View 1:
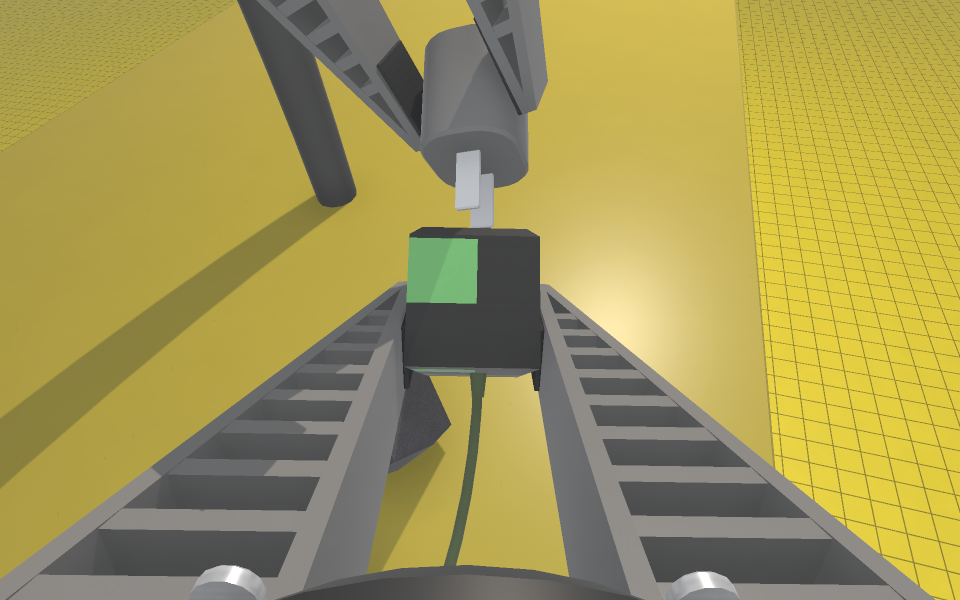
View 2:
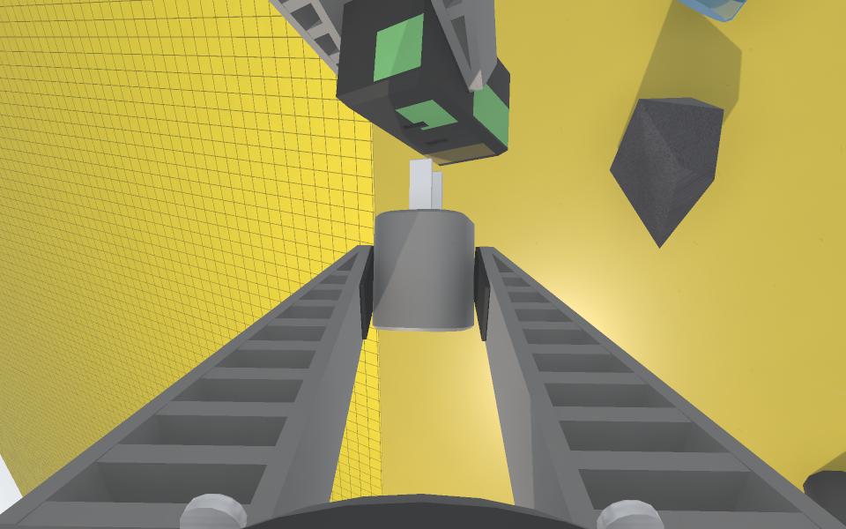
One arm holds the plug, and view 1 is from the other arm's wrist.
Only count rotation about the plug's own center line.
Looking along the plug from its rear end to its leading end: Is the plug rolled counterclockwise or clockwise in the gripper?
Counterclockwise
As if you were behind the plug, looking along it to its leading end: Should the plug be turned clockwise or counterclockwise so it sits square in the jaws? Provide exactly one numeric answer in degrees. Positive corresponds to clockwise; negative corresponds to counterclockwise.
+15
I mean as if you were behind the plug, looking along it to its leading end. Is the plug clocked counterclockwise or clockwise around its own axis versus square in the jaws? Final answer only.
Counterclockwise
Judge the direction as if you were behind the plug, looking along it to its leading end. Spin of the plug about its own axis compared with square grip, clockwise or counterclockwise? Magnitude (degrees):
Counterclockwise, 15°
